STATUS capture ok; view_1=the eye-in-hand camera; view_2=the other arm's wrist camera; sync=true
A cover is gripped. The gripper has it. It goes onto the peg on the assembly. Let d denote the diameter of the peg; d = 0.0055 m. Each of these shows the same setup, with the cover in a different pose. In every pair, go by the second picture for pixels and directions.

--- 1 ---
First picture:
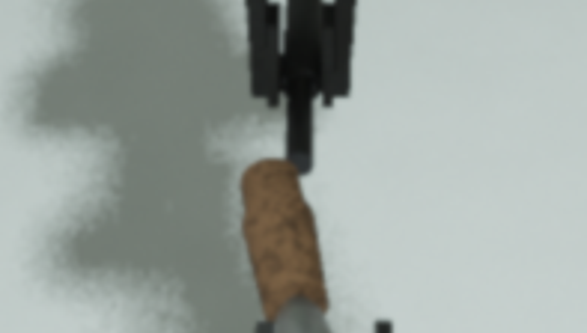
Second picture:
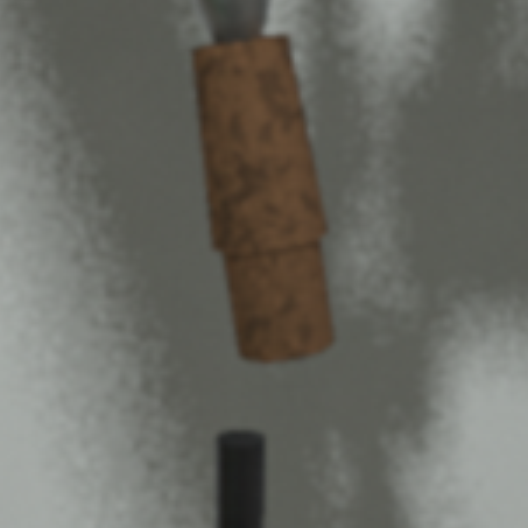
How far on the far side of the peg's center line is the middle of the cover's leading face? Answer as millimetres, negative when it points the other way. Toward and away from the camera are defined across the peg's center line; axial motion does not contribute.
-4.9
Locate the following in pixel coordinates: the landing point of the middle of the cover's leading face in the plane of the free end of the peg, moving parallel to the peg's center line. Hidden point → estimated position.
(284, 453)

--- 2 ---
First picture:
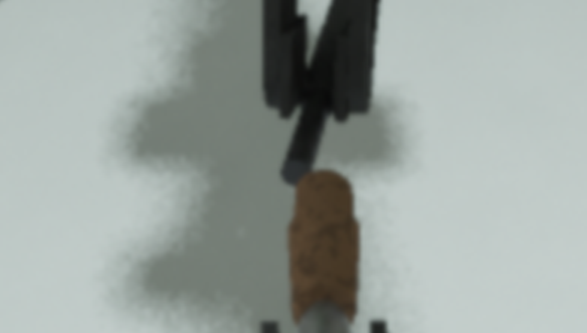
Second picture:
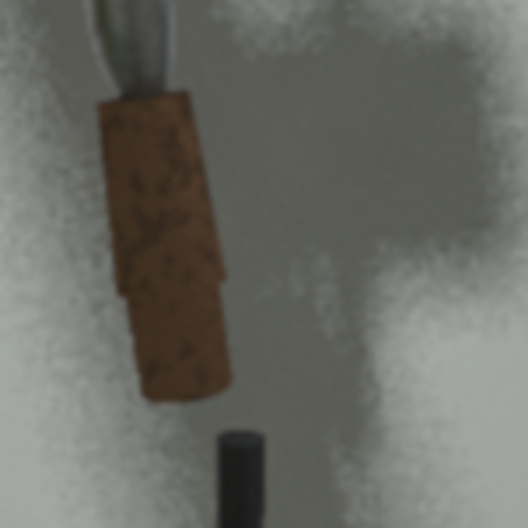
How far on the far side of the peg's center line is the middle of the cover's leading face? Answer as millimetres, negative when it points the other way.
0.3
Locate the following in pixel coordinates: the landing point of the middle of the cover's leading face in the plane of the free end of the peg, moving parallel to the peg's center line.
(187, 436)

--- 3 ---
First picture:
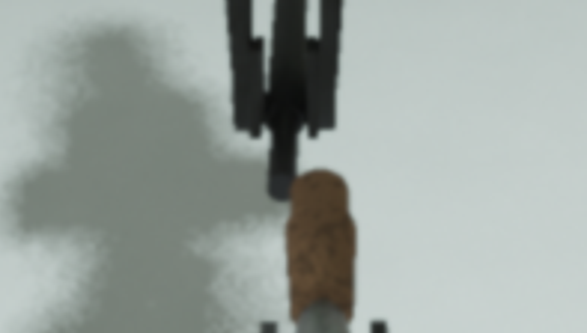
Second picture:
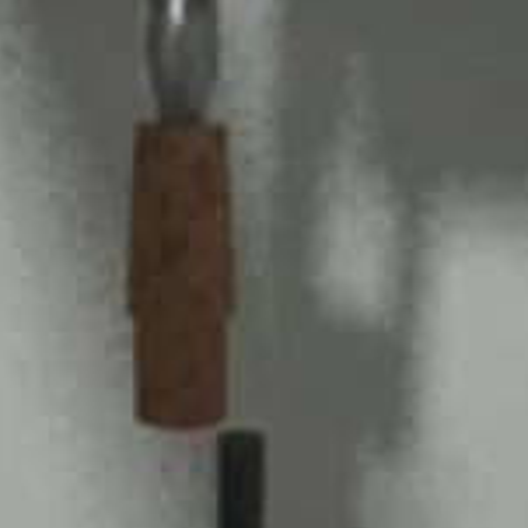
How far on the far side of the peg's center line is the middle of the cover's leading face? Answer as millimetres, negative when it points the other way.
-0.3
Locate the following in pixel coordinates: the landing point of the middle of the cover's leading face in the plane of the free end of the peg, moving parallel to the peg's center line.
(180, 438)

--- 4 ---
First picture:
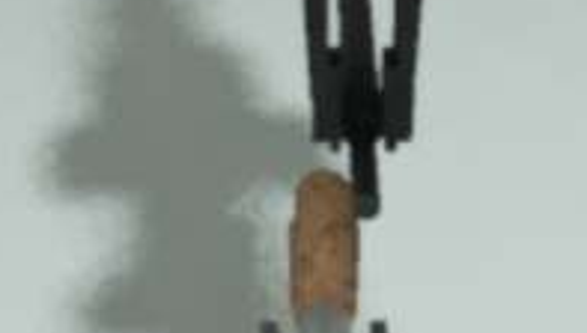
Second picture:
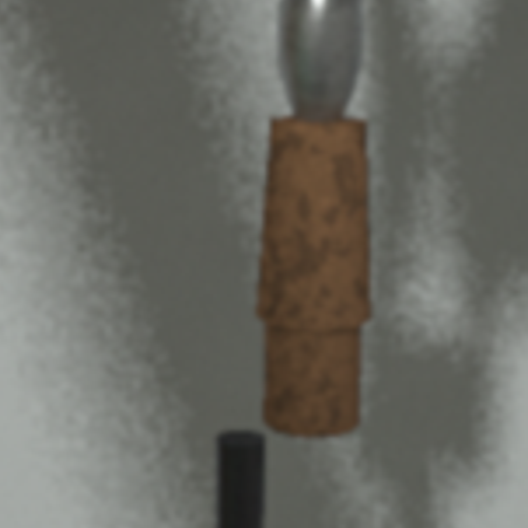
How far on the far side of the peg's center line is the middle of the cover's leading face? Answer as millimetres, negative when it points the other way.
-5.1
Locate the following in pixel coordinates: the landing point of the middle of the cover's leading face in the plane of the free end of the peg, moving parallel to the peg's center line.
(310, 454)

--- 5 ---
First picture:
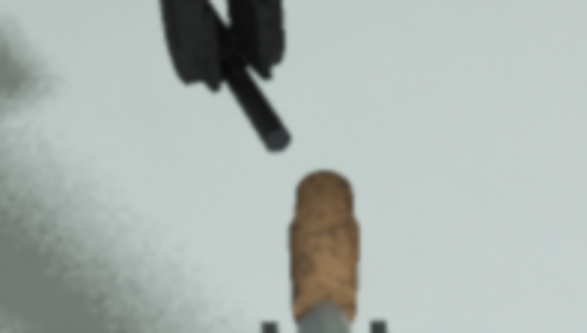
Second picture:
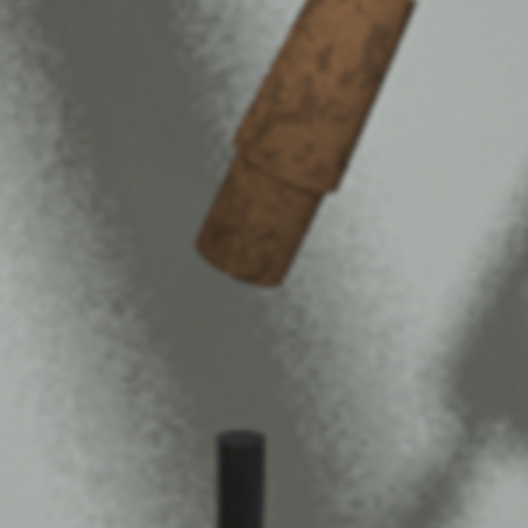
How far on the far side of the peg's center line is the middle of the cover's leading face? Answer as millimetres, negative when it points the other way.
-3.2
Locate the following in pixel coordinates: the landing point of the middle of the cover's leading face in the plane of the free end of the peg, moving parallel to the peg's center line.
(236, 447)
